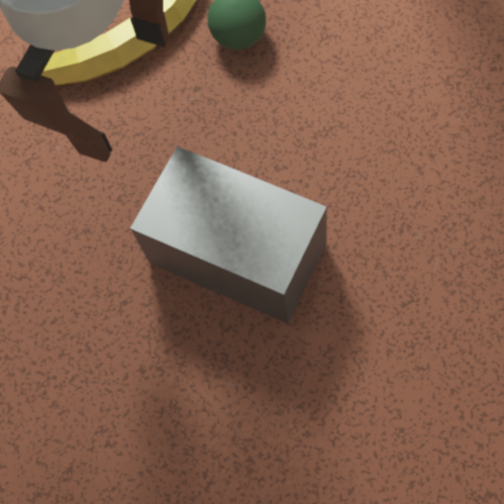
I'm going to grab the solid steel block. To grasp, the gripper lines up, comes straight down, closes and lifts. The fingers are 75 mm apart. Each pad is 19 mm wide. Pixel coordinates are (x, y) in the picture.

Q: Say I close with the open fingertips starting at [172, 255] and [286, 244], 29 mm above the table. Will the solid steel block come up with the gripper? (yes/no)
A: no
